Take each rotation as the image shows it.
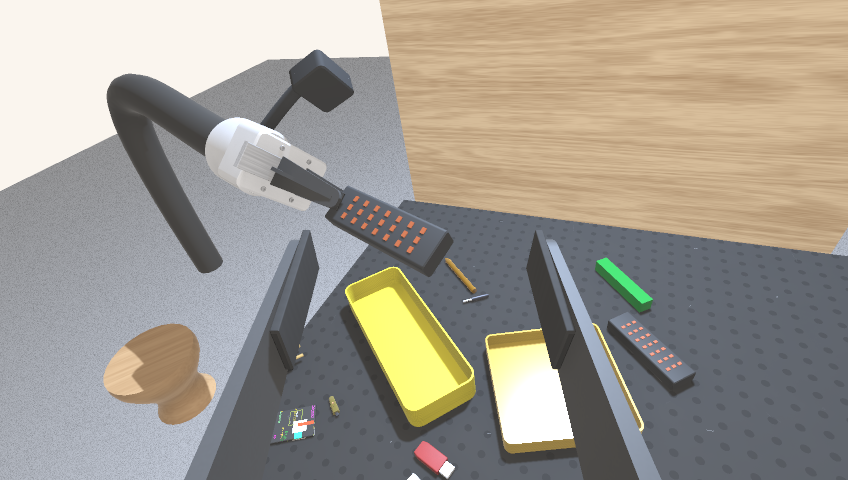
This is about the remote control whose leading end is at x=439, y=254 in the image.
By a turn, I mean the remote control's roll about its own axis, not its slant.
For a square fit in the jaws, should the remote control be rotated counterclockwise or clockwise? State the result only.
Counterclockwise
